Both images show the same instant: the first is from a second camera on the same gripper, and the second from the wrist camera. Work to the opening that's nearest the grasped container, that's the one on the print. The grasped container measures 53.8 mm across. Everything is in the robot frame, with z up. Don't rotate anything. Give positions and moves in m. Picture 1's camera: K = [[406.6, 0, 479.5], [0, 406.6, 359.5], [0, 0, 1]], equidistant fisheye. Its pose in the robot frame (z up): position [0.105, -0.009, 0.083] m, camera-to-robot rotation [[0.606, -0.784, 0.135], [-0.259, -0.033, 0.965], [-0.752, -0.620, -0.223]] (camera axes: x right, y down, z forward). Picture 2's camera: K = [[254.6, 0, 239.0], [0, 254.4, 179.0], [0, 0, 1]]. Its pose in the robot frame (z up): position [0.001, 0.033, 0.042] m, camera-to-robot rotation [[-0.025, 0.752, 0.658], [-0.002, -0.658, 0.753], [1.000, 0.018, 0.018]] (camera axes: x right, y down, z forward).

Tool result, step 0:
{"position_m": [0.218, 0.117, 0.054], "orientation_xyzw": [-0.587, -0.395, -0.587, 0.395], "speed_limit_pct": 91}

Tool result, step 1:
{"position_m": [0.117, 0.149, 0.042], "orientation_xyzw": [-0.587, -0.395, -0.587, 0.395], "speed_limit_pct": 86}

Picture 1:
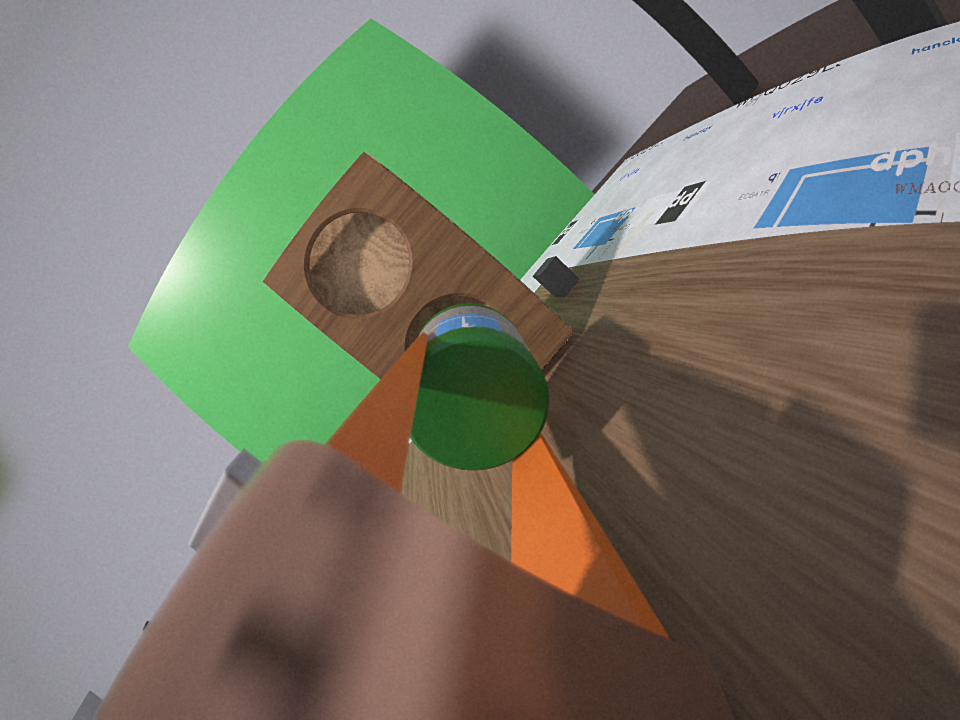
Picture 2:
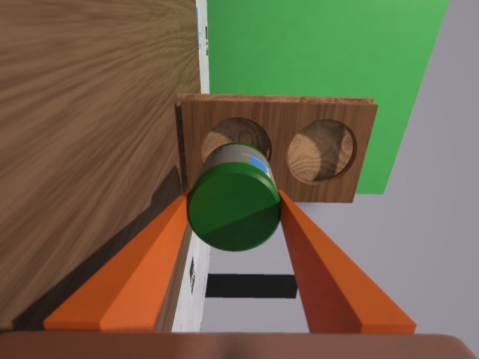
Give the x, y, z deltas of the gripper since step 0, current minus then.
[-0.101, 0.032, -0.012]
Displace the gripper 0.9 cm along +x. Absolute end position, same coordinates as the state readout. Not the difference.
[0.126, 0.149, 0.042]
